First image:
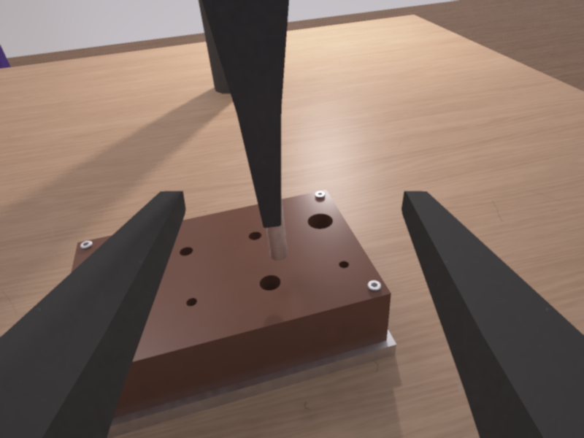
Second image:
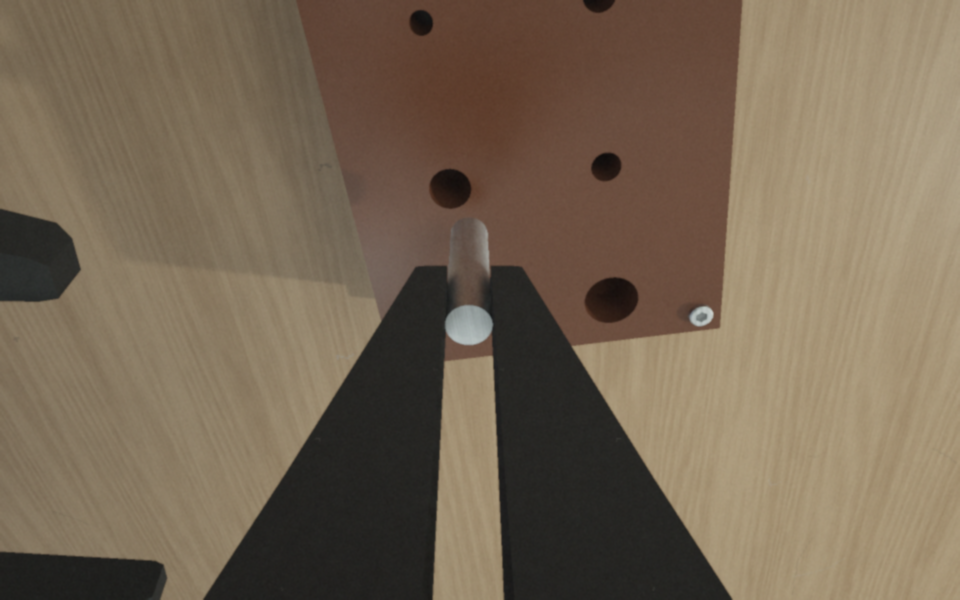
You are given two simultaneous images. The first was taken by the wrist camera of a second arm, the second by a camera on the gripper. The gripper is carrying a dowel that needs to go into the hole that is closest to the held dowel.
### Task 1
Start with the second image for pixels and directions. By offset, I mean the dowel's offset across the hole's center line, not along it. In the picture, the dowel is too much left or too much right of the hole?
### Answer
Too much right
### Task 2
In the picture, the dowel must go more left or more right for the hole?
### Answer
More left
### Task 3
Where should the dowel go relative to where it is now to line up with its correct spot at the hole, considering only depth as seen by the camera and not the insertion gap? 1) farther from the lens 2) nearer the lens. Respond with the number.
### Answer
2
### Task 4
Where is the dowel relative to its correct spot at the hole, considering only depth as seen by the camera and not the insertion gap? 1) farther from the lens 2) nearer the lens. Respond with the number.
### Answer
1
